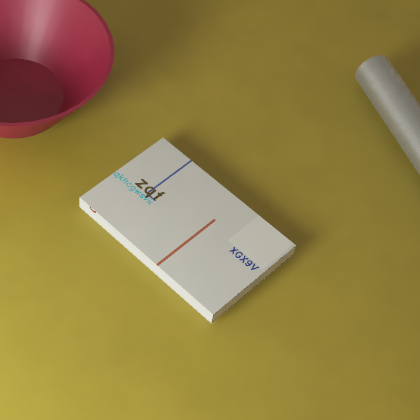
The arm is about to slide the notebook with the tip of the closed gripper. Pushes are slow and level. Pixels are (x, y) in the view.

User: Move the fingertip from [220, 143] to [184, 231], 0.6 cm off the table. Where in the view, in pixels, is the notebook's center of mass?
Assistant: [185, 225]

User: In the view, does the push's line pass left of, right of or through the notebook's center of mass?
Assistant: Through it

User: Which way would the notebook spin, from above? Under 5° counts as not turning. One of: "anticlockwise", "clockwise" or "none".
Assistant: none
